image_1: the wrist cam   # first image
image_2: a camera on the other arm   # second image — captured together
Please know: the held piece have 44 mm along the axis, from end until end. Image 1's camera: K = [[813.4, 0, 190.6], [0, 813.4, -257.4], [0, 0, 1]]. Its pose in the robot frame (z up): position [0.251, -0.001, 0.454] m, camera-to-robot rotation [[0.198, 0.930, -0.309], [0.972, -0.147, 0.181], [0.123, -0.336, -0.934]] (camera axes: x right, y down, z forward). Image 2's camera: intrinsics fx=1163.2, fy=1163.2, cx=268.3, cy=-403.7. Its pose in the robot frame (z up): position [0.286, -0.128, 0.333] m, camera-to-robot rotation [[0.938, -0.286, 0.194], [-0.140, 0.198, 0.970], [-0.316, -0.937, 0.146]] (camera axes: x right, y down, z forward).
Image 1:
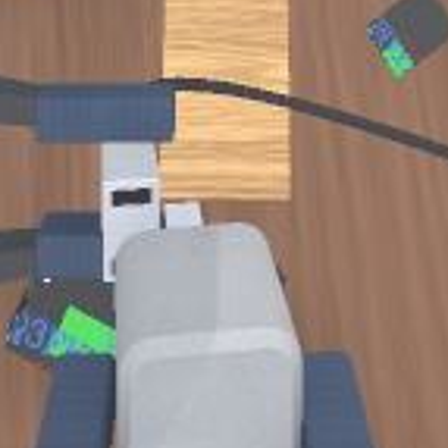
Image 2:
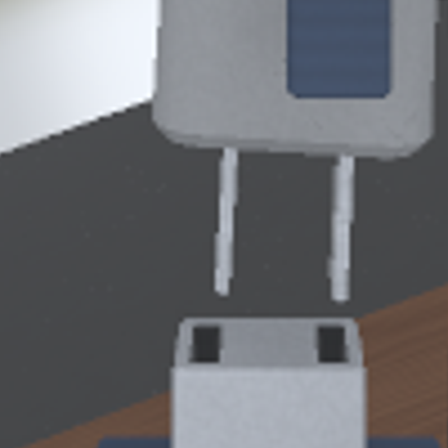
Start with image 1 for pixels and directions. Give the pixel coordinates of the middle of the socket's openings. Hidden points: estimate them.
(131, 231)
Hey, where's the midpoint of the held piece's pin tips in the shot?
(181, 238)
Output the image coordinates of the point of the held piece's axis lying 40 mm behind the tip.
(209, 424)
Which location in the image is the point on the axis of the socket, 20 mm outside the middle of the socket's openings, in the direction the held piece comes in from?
(136, 301)
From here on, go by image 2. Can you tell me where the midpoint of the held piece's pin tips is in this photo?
(280, 286)
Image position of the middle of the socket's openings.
(268, 342)
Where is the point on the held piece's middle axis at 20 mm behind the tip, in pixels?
(290, 96)
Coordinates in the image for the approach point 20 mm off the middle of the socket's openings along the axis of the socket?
(268, 136)
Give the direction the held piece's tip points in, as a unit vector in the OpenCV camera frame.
[-0.06, 0.99, -0.13]
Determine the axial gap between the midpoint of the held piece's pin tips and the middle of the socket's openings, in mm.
1 mm
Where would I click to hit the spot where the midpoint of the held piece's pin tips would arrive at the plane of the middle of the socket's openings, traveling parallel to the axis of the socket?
(280, 300)
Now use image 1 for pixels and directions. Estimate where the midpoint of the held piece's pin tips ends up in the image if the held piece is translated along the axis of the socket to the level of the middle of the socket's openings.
(180, 234)
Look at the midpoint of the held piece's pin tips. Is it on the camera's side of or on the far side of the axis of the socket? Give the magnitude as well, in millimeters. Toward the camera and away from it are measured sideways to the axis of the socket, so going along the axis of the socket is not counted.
Far side, 2 mm
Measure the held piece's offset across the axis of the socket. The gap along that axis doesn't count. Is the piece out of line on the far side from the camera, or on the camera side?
On the far side from the camera, 2 mm.
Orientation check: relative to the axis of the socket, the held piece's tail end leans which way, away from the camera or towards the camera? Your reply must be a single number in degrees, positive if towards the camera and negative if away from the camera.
-3
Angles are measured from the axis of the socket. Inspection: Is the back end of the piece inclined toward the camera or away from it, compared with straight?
The back end is inclined 3° away from the camera.
